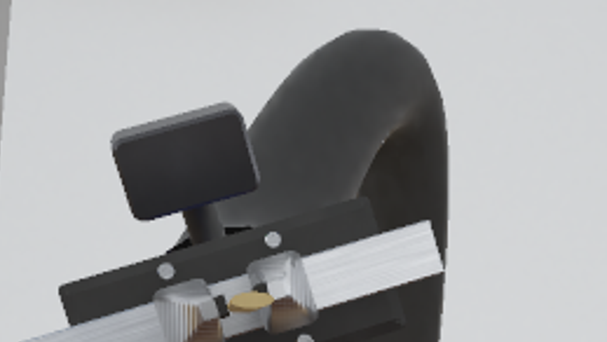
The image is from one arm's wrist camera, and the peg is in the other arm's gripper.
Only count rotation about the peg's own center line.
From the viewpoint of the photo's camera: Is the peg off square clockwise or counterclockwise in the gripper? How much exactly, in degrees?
Clockwise, 15°
